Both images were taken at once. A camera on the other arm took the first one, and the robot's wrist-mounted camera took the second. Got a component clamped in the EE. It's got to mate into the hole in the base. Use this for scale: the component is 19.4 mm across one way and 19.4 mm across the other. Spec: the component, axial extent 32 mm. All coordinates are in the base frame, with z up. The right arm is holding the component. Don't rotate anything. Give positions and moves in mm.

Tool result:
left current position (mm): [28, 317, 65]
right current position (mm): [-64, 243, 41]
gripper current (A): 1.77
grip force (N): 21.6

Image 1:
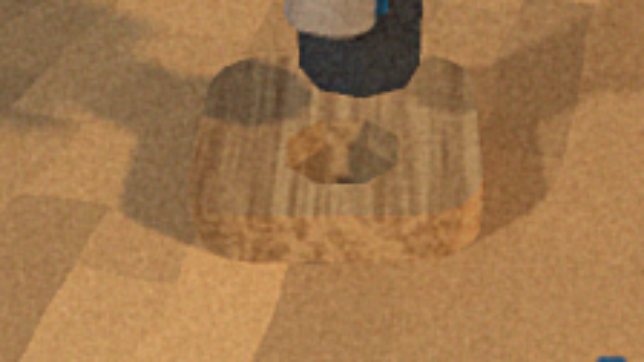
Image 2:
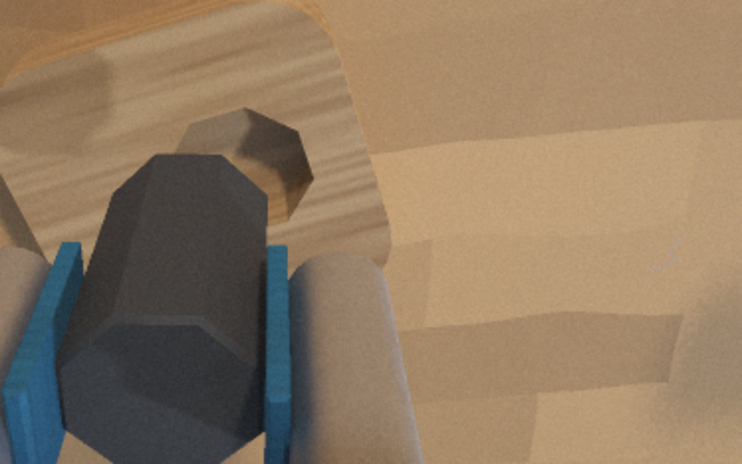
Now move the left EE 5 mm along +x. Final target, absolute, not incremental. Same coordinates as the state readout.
[33, 317, 65]
